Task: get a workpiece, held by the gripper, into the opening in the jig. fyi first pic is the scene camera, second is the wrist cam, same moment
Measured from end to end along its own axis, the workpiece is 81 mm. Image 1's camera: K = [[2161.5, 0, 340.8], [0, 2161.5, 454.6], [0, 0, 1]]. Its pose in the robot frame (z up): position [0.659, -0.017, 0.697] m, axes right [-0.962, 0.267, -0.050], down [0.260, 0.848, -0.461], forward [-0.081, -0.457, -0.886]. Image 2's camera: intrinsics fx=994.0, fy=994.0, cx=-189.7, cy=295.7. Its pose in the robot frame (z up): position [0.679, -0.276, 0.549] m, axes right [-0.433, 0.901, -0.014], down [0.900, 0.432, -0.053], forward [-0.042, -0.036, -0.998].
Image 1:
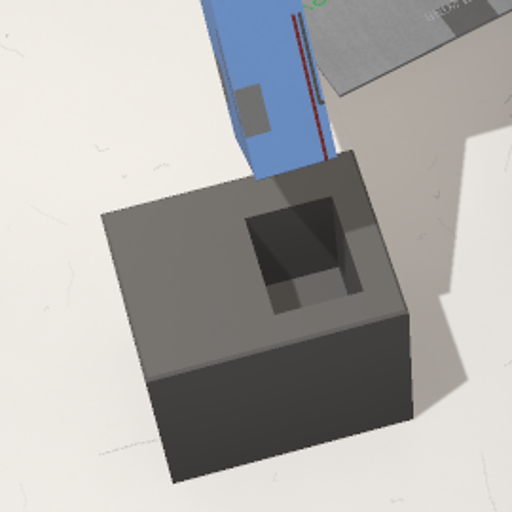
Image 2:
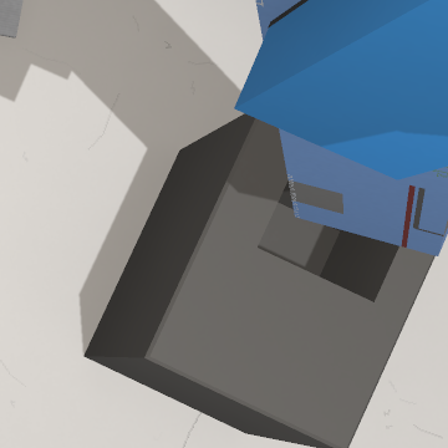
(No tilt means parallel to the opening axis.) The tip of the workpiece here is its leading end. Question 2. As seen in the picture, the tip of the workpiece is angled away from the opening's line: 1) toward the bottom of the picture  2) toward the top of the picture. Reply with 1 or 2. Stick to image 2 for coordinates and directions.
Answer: 1
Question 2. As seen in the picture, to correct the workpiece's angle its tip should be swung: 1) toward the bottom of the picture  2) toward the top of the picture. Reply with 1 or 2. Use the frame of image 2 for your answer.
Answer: 2
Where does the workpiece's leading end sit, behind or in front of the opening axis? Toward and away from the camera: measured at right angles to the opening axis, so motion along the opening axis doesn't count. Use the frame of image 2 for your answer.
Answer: In front
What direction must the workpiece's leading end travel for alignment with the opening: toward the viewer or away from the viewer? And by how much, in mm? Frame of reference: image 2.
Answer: 4 mm away
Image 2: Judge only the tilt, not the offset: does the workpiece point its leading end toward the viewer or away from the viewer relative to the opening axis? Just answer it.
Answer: Away
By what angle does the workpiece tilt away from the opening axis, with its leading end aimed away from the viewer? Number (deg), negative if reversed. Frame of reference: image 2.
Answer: 25
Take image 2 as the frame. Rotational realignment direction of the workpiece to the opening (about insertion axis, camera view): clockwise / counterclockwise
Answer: clockwise
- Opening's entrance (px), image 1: (303, 254)
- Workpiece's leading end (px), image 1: (285, 148)
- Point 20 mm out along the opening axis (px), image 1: (295, 186)
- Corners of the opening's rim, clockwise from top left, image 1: (244, 218), (331, 195), (363, 291), (274, 314)
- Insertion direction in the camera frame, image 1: [0.05, 0.46, 0.89]
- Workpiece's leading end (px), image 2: (383, 191)
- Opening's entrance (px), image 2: (335, 231)
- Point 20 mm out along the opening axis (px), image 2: (410, 213)
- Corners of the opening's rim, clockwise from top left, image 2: (297, 160), (414, 214), (374, 302), (257, 247)
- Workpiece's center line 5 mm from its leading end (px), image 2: (383, 179)
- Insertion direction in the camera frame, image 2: [0.01, 0.05, 1.00]
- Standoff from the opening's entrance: 23 mm
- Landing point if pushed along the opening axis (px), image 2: (302, 214)
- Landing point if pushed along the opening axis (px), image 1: (295, 227)
